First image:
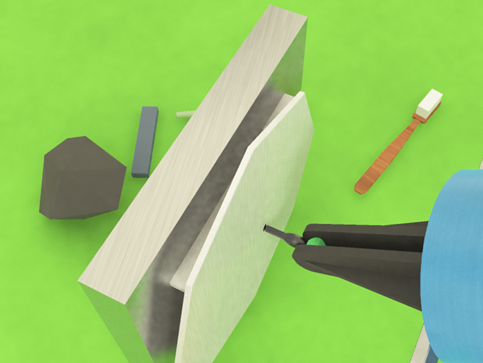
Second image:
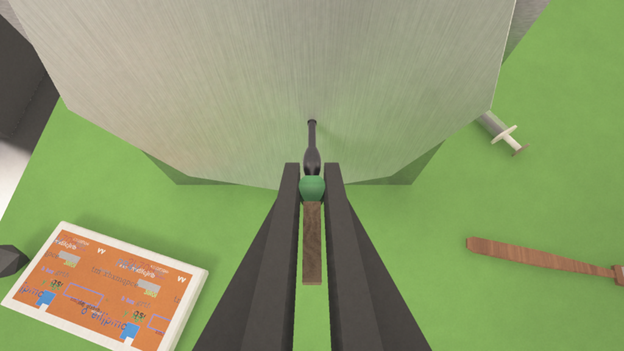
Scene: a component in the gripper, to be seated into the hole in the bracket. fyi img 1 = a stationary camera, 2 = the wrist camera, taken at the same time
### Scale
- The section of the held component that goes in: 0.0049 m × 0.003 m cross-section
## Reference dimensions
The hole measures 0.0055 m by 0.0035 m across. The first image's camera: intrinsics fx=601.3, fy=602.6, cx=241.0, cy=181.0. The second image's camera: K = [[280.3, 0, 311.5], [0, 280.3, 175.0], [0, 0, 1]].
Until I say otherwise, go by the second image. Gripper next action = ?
It's lined up and straight, so push it straight in.

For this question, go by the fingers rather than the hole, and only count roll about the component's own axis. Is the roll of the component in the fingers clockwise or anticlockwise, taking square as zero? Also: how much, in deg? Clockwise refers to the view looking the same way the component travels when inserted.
Can't tell exactly from this view: somewhere between 24° clockwise and 7° anticlockwise. I'd look again from closer, or from another side.
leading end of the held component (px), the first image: (266, 228)
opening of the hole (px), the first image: (264, 227)
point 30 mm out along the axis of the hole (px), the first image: (316, 250)
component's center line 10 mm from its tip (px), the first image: (283, 235)
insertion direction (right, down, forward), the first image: [-0.89, -0.37, 0.26]
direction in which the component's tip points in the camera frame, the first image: [-0.89, -0.37, 0.26]
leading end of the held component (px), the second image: (312, 125)
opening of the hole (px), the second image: (312, 123)
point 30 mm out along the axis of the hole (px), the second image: (312, 193)
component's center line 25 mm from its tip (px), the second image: (312, 182)
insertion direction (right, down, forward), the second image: [0.00, -0.89, 0.45]
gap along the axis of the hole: 1 mm
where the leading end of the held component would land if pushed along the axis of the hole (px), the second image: (312, 123)
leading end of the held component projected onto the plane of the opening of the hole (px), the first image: (264, 227)

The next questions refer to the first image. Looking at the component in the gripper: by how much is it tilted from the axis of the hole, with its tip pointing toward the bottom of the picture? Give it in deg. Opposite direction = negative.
0

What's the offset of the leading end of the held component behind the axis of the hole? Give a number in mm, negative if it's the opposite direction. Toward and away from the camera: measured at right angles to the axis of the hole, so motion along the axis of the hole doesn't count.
0
